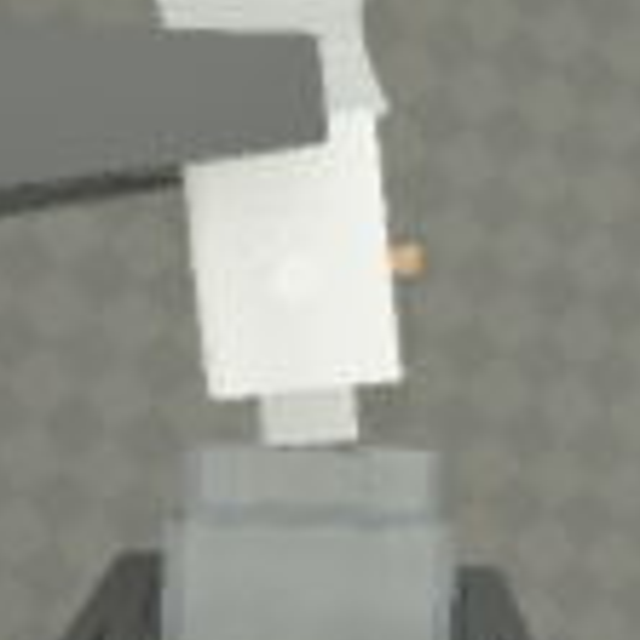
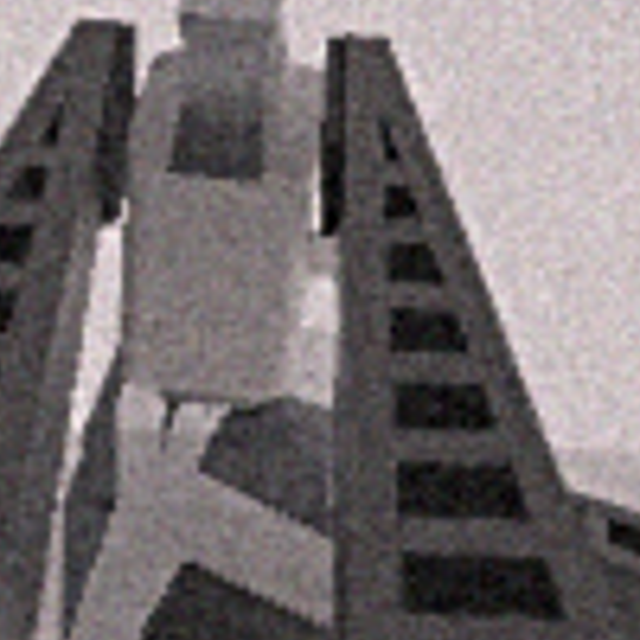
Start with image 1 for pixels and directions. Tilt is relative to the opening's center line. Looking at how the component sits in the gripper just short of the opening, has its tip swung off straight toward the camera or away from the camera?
Its tip has swung 3.4° away from the camera.
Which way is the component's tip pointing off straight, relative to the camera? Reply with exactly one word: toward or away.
away
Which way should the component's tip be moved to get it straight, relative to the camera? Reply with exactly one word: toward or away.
toward
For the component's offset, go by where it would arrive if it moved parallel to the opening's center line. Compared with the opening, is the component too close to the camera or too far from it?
Too far
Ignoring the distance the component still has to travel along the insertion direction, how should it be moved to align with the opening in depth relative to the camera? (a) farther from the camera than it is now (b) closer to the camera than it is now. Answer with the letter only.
b
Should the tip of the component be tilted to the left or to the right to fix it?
The tip should be tilted to the left.
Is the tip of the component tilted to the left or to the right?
The tip is tilted to the right.
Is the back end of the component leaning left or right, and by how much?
Left, 8.4°
